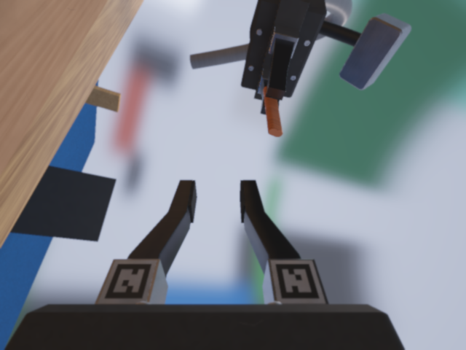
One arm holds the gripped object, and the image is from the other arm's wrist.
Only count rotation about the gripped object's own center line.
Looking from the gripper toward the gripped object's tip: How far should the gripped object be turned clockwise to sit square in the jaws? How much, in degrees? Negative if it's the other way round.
17
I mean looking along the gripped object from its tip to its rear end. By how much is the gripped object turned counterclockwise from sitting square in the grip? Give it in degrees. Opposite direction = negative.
-17
